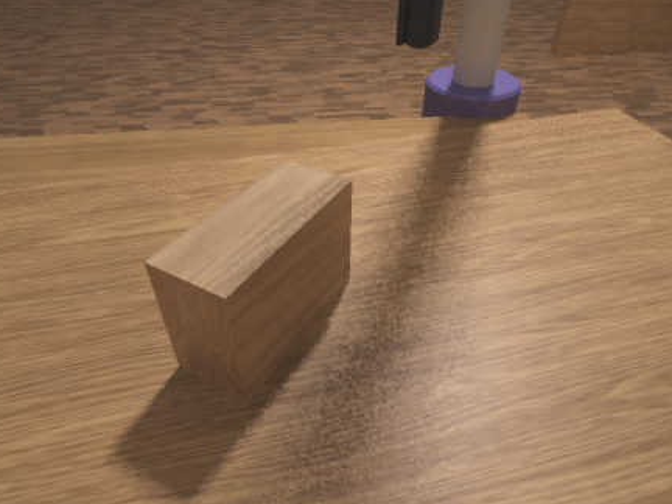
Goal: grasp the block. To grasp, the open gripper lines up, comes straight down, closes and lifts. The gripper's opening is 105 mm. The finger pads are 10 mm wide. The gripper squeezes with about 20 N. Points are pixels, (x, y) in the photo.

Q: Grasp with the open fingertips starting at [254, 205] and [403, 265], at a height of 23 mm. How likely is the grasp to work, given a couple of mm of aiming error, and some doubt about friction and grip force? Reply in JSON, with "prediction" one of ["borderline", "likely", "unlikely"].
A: {"prediction": "unlikely"}
